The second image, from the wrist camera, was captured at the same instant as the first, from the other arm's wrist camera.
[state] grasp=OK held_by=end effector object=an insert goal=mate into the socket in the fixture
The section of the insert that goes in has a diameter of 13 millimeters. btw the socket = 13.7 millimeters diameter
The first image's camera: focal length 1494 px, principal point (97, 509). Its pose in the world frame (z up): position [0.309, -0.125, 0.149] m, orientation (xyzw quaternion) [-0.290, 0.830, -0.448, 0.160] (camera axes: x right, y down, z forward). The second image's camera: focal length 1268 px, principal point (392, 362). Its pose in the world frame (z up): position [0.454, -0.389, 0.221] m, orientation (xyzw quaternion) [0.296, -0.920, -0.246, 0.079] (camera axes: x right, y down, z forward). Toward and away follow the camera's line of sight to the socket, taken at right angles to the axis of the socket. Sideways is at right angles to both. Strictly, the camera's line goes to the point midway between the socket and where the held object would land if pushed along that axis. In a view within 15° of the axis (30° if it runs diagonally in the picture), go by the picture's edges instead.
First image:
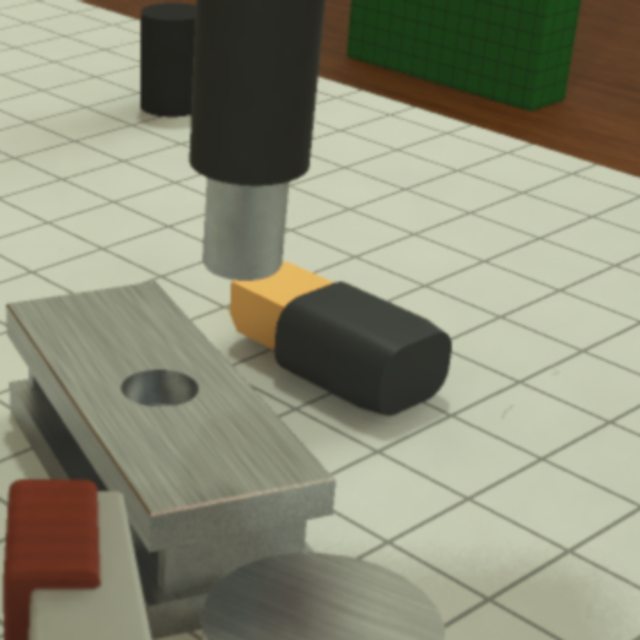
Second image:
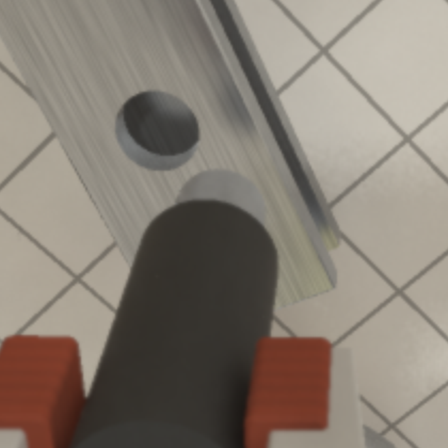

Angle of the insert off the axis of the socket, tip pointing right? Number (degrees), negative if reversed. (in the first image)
-1.0
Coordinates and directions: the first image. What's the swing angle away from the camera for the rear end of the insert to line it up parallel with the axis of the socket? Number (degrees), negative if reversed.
1.6
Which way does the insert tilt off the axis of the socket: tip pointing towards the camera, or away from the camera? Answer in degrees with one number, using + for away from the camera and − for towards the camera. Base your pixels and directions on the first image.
1.6
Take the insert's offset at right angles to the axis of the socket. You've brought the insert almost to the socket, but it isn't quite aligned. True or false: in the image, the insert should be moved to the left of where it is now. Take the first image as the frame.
True
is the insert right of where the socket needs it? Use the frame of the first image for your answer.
yes
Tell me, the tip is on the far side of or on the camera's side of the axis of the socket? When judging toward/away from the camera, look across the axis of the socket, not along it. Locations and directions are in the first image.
camera's side
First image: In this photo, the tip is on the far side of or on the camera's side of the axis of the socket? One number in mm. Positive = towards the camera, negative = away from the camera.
2.7
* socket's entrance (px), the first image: (159, 387)
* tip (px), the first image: (242, 264)
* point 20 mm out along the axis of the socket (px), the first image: (161, 282)
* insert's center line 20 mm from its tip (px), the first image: (250, 146)
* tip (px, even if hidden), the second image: (221, 208)
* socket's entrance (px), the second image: (157, 131)
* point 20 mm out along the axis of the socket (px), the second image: (135, 177)
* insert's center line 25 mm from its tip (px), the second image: (202, 290)
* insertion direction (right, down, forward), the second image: [0.00, -0.50, 0.87]
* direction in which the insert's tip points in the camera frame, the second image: [-0.02, -0.52, 0.85]
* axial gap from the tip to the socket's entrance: 24.8 mm
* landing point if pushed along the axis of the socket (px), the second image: (239, 148)
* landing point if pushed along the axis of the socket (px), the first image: (235, 397)
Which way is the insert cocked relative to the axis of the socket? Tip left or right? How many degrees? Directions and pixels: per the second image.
1.6 degrees left
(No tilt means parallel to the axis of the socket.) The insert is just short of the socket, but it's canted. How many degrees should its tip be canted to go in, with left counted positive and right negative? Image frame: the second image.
-1.6°
